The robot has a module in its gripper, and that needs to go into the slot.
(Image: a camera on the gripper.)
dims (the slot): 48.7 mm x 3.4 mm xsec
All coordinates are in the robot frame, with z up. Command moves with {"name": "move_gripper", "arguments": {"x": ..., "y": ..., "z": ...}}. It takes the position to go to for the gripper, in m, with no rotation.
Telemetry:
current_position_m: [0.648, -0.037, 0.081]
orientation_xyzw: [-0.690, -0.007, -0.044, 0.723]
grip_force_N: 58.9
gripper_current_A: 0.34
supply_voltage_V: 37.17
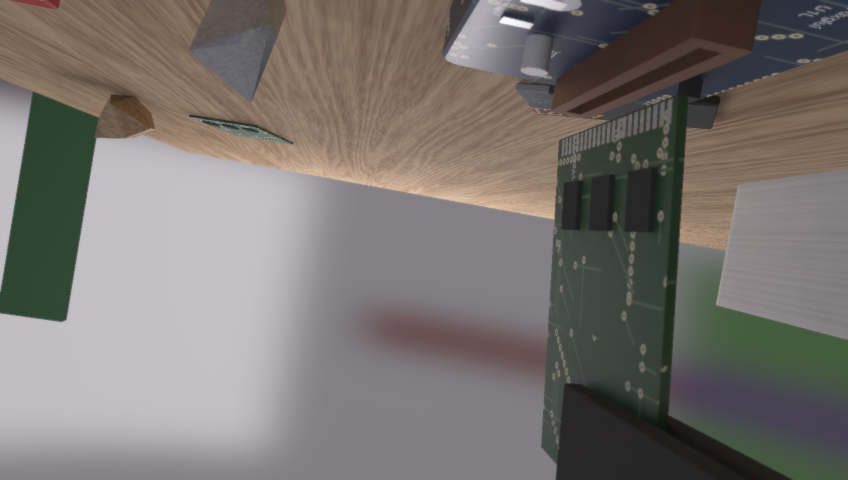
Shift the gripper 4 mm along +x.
{"name": "move_gripper", "arguments": {"x": 0.652, "y": -0.037, "z": 0.081}}
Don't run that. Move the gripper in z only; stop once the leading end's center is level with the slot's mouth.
{"name": "move_gripper", "arguments": {"x": 0.648, "y": -0.037, "z": 0.076}}
